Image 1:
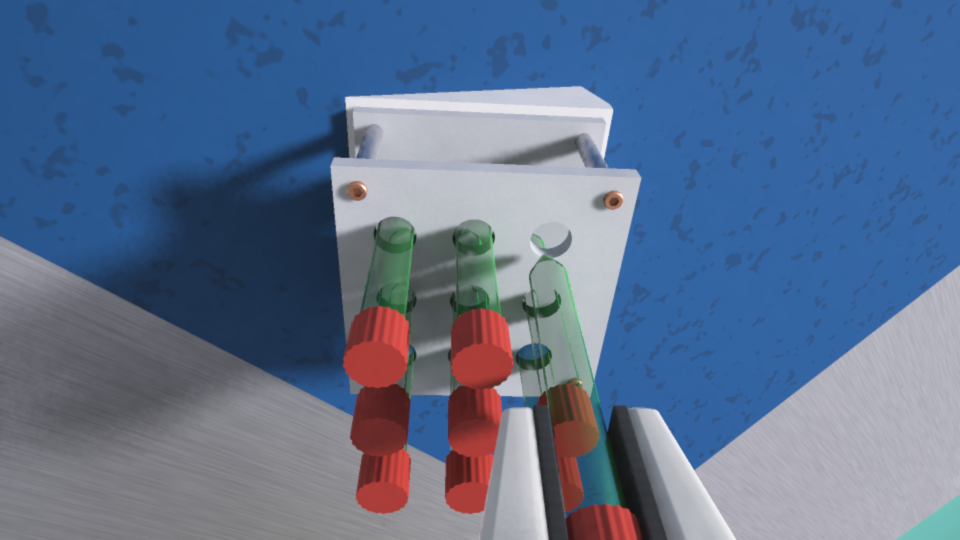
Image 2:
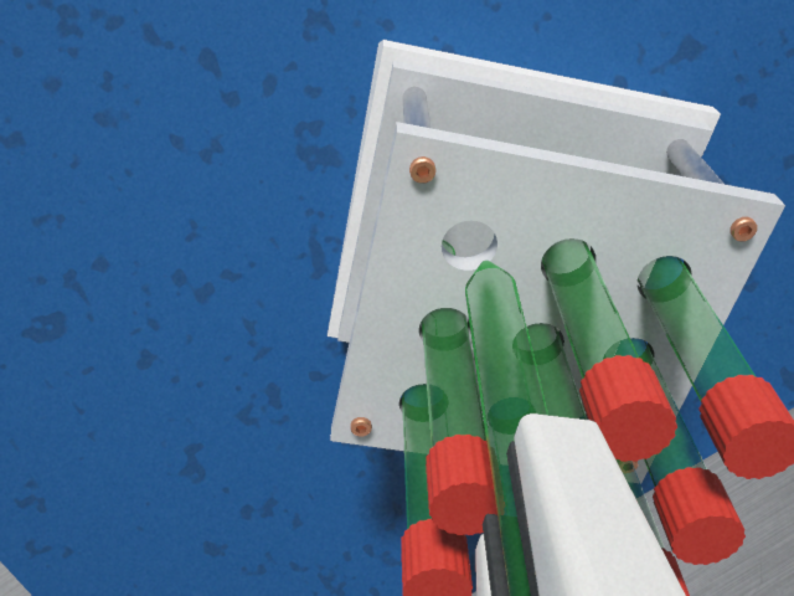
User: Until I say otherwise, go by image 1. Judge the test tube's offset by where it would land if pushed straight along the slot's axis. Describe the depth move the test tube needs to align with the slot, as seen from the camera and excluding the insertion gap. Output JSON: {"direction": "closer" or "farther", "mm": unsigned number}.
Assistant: {"direction": "closer", "mm": 2.4}
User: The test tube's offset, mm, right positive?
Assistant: -2.6 mm
